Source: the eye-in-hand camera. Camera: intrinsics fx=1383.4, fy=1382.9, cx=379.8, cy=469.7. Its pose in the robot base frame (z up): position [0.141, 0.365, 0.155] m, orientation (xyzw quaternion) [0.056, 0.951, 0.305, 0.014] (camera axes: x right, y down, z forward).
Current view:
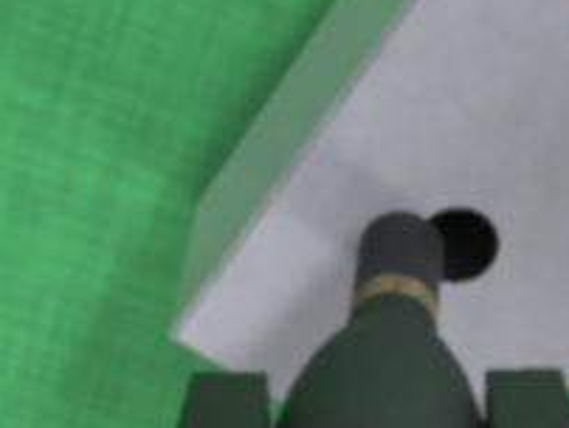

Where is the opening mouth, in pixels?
(457, 245)
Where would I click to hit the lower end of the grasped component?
(400, 246)
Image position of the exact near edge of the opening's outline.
(454, 206)
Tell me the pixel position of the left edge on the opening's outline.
(414, 249)
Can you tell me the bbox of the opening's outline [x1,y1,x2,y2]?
[414, 206, 499, 283]
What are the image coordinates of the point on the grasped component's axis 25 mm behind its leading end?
(385, 396)
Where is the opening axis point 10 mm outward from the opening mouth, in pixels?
(463, 294)
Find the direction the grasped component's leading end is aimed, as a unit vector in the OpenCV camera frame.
[0.06, -0.62, 0.78]
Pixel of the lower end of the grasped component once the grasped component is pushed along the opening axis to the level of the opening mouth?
(400, 244)
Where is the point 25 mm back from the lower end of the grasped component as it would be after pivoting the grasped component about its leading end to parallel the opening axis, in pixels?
(406, 383)
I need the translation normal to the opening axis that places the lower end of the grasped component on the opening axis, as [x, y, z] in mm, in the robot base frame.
[-5.4, 0.8, 0.0]
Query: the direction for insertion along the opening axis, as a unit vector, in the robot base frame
[0.00, 0.00, -1.00]
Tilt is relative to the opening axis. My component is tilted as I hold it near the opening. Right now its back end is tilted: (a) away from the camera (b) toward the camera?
a
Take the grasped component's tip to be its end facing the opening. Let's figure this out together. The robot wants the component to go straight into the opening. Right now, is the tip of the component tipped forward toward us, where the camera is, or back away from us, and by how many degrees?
Forward toward us, 2.5 degrees.
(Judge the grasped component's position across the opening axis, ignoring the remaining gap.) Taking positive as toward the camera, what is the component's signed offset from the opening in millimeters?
+1 mm
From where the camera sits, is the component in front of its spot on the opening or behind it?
in front
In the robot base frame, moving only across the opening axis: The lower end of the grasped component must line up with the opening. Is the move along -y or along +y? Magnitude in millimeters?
+y, 1 mm
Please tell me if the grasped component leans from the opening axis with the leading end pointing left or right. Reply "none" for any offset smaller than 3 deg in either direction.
right
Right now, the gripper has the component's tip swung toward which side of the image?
Right
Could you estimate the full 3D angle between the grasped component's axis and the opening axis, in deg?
5.0 deg
